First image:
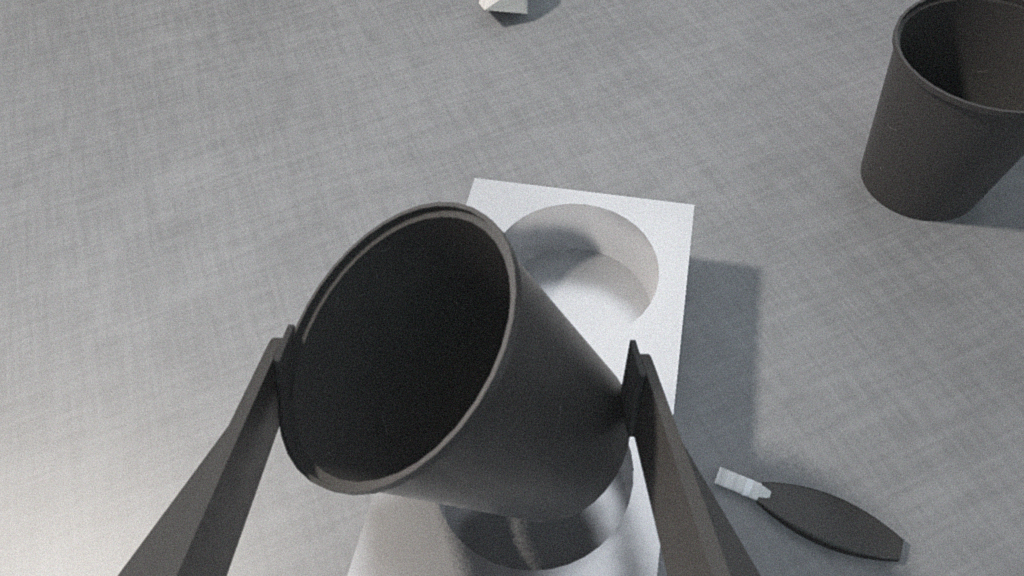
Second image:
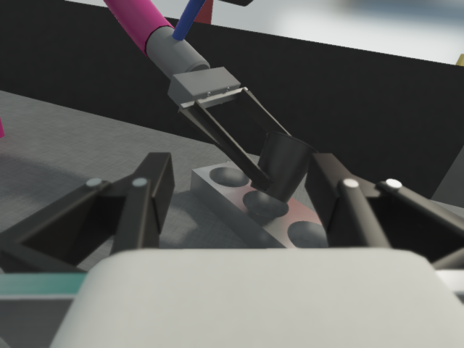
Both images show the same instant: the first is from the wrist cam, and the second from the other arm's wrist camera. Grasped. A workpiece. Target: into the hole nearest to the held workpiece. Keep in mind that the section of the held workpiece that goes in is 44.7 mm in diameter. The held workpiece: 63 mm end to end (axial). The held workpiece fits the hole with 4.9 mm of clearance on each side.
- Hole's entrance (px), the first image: (532, 466)
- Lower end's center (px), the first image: (552, 433)
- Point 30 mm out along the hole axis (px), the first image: (529, 420)
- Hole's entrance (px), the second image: (265, 202)
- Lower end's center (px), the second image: (268, 194)
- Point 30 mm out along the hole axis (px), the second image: (271, 180)
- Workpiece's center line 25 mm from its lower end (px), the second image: (277, 174)
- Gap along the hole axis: 15.0 mm
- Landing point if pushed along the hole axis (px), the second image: (265, 205)
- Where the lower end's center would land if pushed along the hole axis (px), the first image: (553, 456)
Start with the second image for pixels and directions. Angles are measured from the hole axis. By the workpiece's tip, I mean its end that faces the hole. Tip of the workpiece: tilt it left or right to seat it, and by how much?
Right by 11°
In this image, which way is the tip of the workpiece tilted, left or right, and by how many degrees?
Left, 11 degrees
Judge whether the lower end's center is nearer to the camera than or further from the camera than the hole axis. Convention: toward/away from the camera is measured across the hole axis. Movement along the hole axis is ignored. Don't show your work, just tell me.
Nearer
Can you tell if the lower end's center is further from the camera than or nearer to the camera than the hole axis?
Nearer
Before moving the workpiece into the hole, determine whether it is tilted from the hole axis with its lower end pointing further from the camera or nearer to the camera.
Nearer
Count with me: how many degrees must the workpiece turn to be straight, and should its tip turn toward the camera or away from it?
30 degrees, away from the camera.
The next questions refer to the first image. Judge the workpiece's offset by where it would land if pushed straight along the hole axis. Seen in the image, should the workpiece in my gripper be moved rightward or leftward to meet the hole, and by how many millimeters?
Leftward, 5.7 mm
